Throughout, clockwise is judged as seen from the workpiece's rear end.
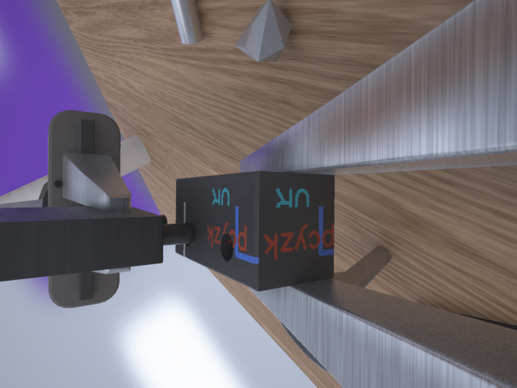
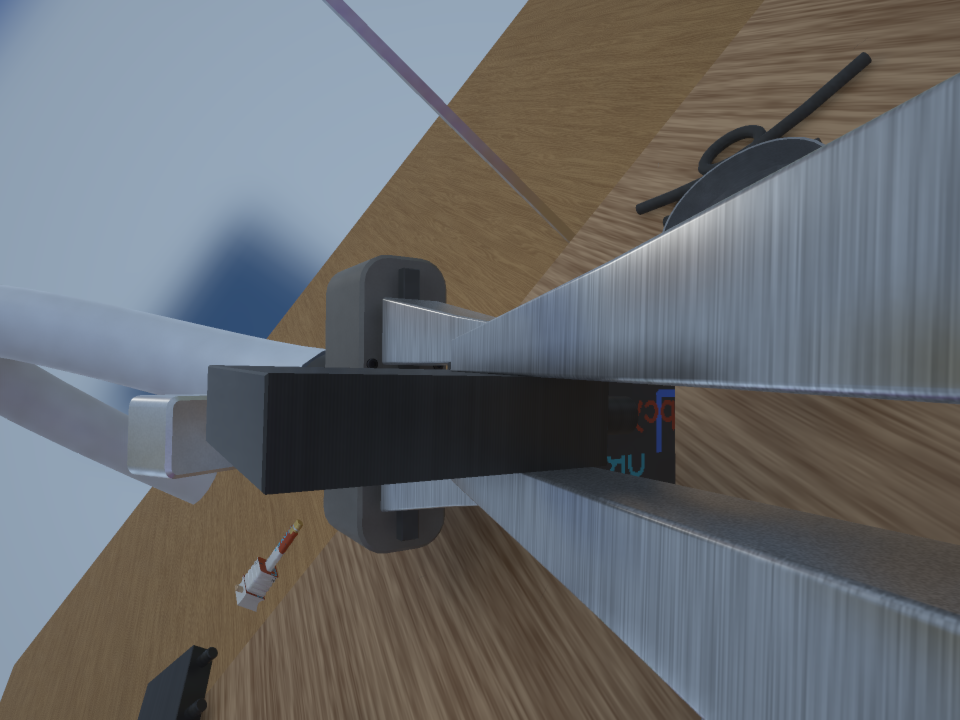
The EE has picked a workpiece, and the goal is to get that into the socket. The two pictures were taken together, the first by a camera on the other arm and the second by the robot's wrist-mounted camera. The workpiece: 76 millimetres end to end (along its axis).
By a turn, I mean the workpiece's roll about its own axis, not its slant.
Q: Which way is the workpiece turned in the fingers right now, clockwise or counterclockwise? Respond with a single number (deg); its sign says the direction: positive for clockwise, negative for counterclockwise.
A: 0
